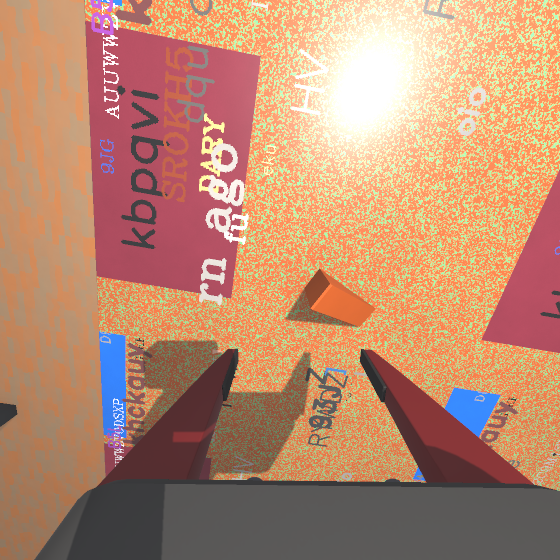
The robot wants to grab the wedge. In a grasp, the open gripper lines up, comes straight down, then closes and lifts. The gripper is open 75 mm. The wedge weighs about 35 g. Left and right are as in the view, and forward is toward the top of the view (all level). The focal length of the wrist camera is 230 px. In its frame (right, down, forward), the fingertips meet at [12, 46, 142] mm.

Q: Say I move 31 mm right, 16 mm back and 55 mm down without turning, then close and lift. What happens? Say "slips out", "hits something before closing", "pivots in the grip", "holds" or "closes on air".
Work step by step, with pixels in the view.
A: Open fingertips: [286, 333] and [373, 334]
Their height above the table: 21 mm
Way in: clear.
Between the pads: nothing. They close 8 mm to the side of it.
Answer: closes on air

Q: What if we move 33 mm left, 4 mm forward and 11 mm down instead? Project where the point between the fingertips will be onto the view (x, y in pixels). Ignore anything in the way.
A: [248, 339]

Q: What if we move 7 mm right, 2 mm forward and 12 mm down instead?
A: [308, 341]

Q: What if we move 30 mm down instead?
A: [296, 330]

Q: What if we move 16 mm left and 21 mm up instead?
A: [270, 376]
